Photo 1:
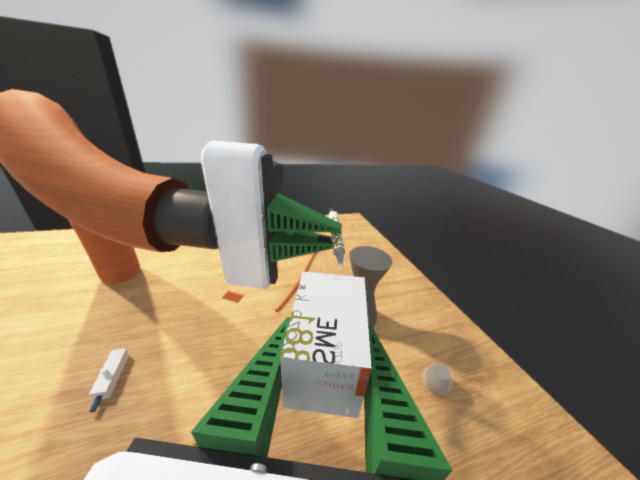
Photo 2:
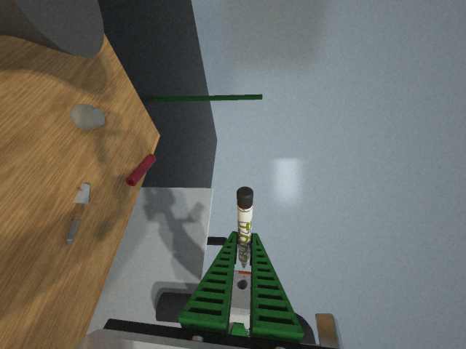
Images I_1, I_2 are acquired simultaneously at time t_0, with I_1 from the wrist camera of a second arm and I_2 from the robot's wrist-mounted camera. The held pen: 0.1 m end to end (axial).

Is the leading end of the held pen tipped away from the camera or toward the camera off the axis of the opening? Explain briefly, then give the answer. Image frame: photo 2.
If it were straight, the held pen would be seen about 29° from end-on
It's seen about 23° from end-on
Its rear end leans 29 - 23 = 6° toward the camera, so its leading end points away from the camera
So: Away
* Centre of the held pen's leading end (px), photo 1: (341, 269)
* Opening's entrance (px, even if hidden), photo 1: (338, 293)
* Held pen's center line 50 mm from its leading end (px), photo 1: (336, 234)
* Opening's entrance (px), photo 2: (242, 283)
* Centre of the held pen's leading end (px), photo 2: (243, 269)
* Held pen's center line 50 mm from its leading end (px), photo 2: (244, 239)
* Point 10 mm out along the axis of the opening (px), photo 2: (242, 278)
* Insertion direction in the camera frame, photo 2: [0.02, 0.84, 0.54]
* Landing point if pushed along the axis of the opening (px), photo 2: (243, 282)
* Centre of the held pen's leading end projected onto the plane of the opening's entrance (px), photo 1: (340, 292)
